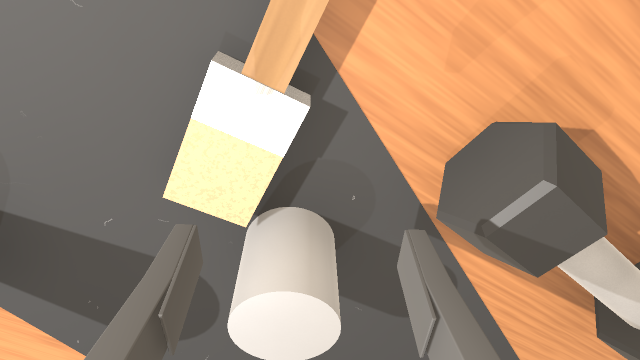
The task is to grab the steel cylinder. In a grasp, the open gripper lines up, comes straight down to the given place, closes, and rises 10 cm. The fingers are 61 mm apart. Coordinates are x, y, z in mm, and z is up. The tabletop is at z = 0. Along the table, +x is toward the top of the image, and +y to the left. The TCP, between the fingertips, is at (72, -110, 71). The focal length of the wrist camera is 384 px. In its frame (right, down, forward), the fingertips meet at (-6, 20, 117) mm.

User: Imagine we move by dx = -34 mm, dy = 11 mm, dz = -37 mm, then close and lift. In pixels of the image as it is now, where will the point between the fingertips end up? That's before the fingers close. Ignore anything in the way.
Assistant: (280, 245)

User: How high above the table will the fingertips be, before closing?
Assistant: 34 mm

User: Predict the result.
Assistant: It slips out as the fingers close.

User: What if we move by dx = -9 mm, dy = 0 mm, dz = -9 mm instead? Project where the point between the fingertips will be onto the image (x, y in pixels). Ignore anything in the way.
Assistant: (302, 247)

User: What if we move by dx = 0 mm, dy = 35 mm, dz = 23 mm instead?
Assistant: (162, 311)
